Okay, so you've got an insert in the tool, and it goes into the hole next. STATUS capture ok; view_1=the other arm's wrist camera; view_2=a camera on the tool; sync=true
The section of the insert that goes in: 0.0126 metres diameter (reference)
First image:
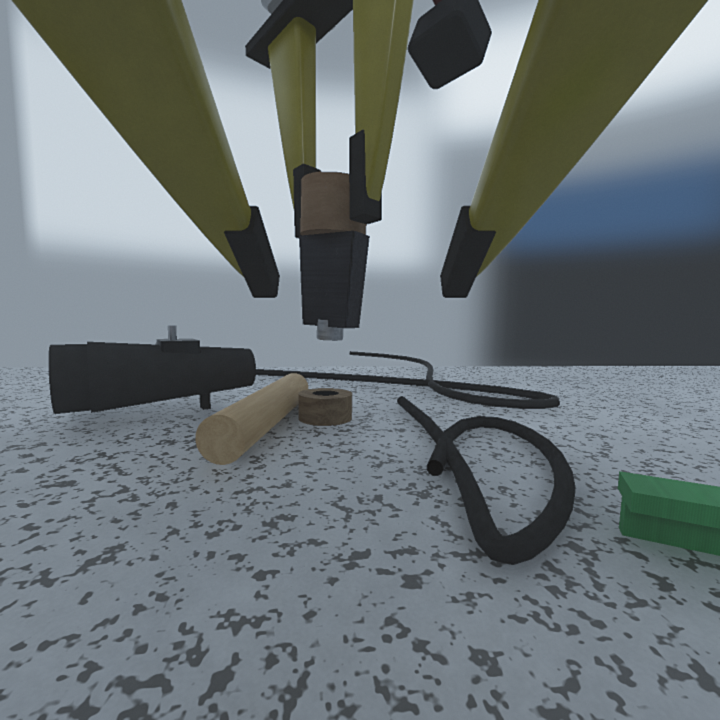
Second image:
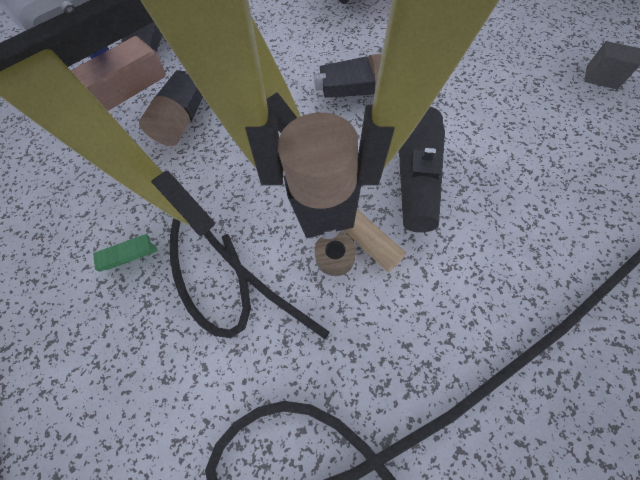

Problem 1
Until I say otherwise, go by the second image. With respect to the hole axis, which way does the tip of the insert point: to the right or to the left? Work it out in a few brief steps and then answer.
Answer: Tip at [328, 229]
50 mm back along its center line: [321, 175]
If it were straight, that would be at [326, 175]
The difference has a component of 5.0 px to the left
At about 2.36 px/mm, that's 5.0 / 2.36 = 2.1 mm
Its tail end leans asin(2.1 / 50) = 2° that way, so its tip points to the right
Final answer: Right

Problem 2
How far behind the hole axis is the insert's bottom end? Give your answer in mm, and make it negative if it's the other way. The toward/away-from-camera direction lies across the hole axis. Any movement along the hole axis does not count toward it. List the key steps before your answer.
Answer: The second image: tip at [328, 229], hole at [335, 249]
The first image: tip at [329, 339], hole at [325, 393]
Let g be the gap along the axis, d the offset away from the second image's camera, and s the offset to the right in the second image
s ≈ -3.7 mm
In the second image it looks 11.3 mm out along the axis: 0.4 g + 0.91 d + 0.02 s = 11.3
In the first image it looks 25.3 mm out along the axis: 0.98 g - 0.12 d + 0.16 s = 25.3
Solving: g = 26.5 mm, d = 0.8 mm
Final answer: 0.8

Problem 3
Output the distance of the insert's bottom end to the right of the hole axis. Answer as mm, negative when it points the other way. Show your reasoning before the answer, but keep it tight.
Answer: Tip at [328, 229], hole at [335, 249]
Gap along the axis ≈ 26.5 mm
Pushed straight in, it lands at [329, 248]
Its miss has a component of 5.9 px to the left
Scale that way ≈ 1.58 px/mm
Offset = 5.9 / 1.58 = 3.7 mm
Final answer: -3.7

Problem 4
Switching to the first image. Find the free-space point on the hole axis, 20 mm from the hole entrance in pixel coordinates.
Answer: [326, 352]

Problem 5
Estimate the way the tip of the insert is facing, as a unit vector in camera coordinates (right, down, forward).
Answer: [-0.05, 0.99, 0.14]

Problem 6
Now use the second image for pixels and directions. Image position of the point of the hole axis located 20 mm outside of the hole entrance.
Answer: [335, 235]

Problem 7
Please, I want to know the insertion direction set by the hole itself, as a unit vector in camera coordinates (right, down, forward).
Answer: [0.04, 0.43, 0.90]

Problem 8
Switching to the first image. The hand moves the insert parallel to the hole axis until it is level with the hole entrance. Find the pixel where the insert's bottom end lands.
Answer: [329, 394]
